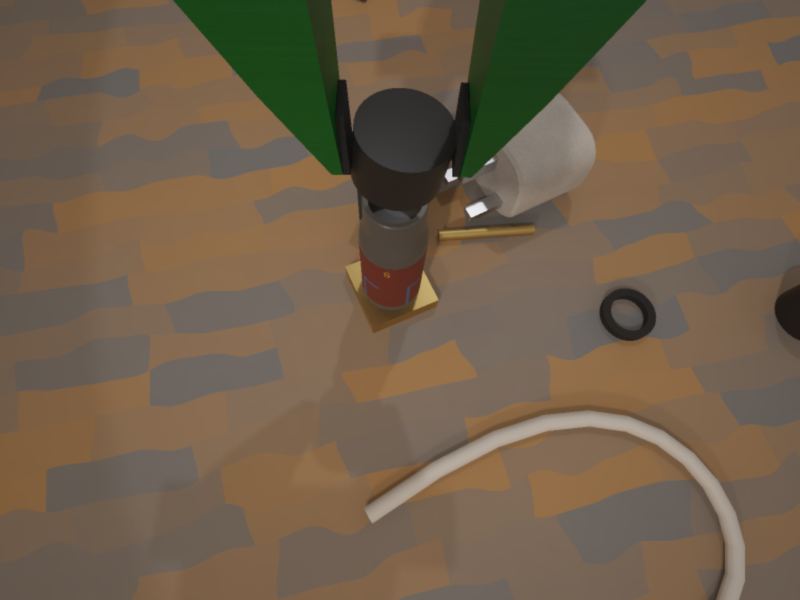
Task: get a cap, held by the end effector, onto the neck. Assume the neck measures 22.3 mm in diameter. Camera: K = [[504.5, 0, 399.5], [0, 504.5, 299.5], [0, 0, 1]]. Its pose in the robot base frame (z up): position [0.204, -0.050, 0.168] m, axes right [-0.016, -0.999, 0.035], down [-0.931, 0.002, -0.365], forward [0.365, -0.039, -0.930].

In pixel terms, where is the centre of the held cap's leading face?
[397, 171]

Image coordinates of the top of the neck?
[395, 199]

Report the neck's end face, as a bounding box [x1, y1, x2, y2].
[362, 171, 428, 227]

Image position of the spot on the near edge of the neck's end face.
[394, 227]

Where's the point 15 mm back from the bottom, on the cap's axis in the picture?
[404, 136]

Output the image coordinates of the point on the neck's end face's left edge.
[362, 197]

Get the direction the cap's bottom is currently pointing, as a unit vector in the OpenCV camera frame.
[-0.14, 0.38, 0.92]

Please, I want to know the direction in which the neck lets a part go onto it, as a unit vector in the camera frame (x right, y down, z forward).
[-0.04, 0.37, 0.93]

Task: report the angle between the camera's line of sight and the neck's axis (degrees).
32.8°

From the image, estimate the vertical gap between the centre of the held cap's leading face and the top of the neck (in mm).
20.3 mm

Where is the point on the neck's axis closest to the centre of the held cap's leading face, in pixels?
[397, 160]

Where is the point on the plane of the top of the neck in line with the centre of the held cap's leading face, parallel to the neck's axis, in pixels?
[395, 209]

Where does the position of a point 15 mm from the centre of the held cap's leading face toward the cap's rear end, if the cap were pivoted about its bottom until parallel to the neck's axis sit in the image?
[398, 136]

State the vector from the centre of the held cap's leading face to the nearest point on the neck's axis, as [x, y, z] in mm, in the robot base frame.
[3.8, -0.2, 0.0]

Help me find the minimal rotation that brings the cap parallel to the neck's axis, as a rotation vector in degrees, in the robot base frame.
[-6, -1, 0]

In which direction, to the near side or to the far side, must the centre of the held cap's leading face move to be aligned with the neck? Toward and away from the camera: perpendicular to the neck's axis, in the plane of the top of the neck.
far side

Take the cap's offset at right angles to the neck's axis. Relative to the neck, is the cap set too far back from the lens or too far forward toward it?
Too far forward toward the lens, 3.8 mm.

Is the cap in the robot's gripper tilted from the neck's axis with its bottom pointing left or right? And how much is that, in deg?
left, 5.8°

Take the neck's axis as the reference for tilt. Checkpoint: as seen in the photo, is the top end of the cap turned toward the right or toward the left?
right

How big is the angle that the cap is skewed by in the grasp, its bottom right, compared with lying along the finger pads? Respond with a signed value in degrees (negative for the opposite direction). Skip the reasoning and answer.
-7.3

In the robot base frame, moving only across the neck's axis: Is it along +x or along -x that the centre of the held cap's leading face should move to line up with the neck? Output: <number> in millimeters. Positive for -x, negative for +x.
-3.8

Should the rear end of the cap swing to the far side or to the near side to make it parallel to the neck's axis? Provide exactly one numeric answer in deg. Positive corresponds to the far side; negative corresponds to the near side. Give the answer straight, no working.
-1.1
